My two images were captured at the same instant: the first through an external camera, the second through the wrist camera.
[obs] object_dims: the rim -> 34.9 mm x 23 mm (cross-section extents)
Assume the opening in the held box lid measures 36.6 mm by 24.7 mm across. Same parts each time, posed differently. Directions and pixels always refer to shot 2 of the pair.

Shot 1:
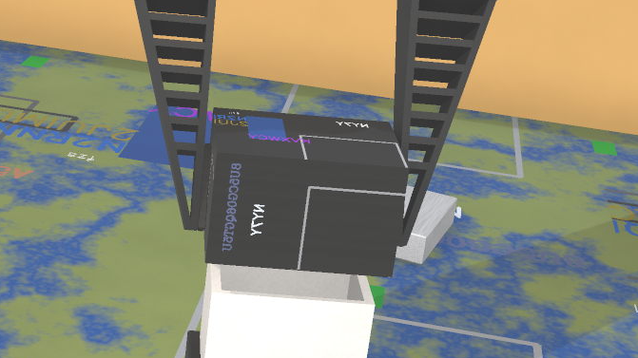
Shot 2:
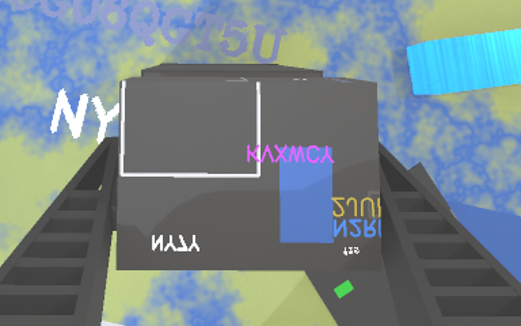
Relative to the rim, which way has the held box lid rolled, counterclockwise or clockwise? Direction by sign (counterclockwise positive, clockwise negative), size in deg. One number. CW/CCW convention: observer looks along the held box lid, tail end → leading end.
0

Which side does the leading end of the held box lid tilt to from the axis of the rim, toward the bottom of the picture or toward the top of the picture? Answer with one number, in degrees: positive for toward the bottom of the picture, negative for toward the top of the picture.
0

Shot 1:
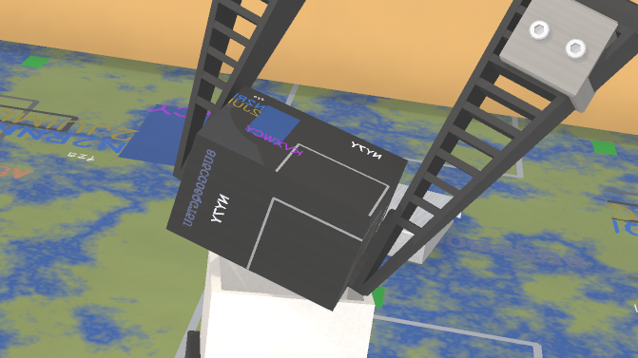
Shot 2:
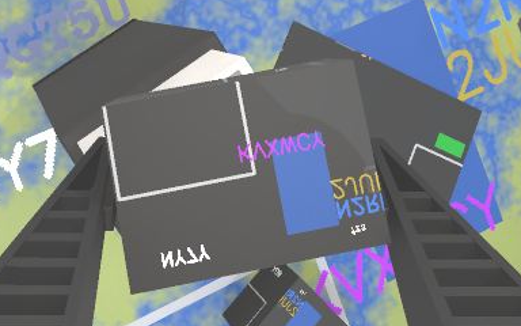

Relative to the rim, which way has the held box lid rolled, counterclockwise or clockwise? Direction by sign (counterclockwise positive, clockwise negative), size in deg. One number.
-23

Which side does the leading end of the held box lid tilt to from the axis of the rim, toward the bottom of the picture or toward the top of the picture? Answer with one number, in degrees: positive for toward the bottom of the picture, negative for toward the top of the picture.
4

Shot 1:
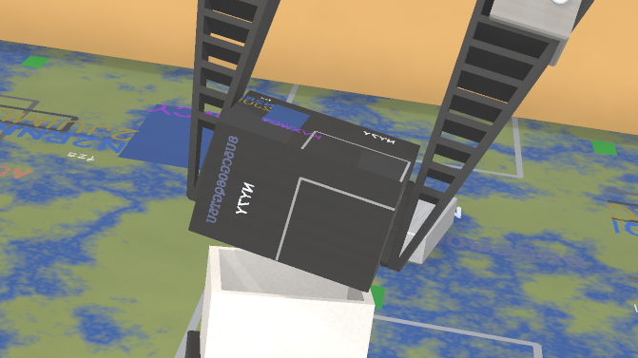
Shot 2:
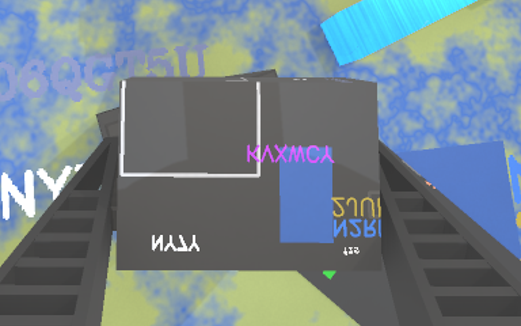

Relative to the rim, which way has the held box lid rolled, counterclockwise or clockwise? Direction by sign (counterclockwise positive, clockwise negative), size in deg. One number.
-18

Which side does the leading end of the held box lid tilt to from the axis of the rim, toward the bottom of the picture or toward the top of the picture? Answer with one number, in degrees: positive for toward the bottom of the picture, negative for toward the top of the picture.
-3
